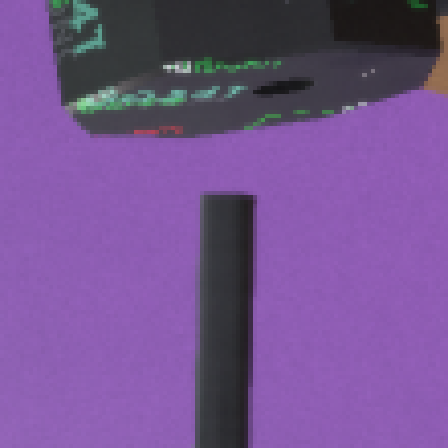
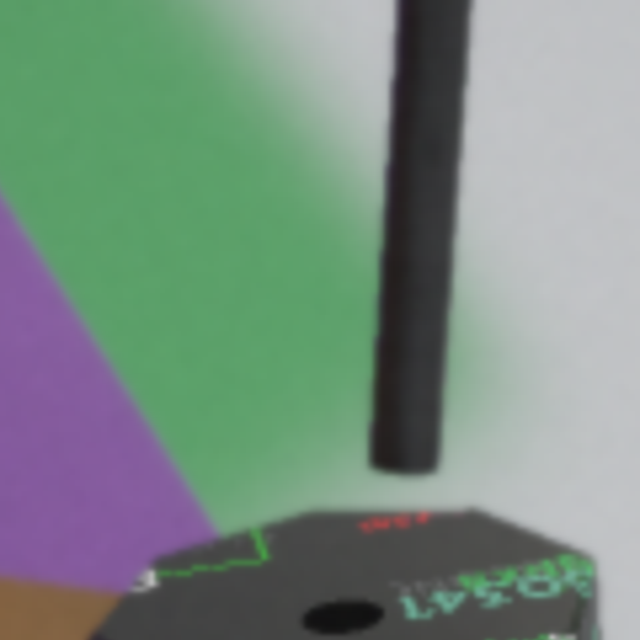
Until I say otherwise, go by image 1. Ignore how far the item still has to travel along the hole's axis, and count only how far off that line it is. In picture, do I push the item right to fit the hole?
Yes

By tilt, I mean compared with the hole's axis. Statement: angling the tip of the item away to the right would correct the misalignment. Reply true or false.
false

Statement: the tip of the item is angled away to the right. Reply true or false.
true
